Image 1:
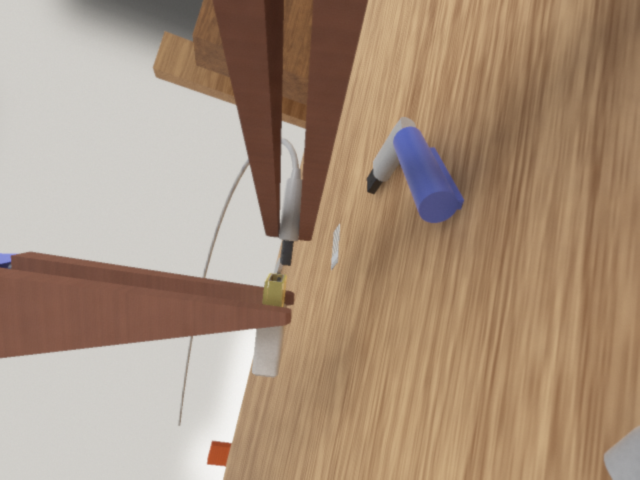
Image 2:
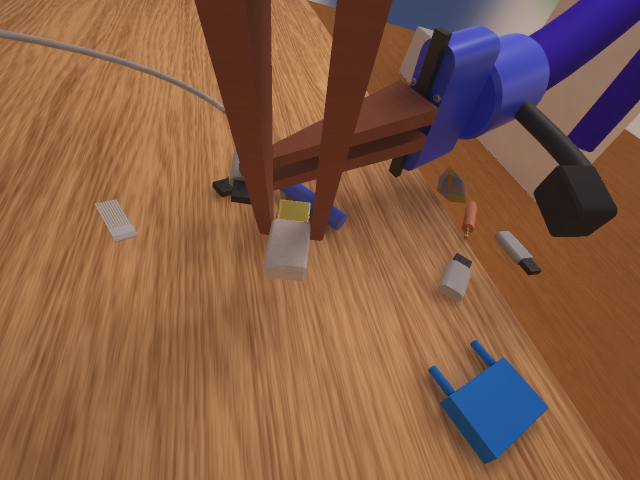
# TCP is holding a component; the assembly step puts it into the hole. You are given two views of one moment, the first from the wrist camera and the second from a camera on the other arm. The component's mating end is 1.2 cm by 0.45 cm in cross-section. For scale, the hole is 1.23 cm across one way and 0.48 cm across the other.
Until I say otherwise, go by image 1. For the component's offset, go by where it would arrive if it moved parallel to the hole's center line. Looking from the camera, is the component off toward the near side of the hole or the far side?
Far side
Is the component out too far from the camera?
Yes
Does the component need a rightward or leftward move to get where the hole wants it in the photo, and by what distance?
Leftward, 3.3 mm
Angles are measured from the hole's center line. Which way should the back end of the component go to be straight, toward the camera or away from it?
Toward the camera, by 6°.
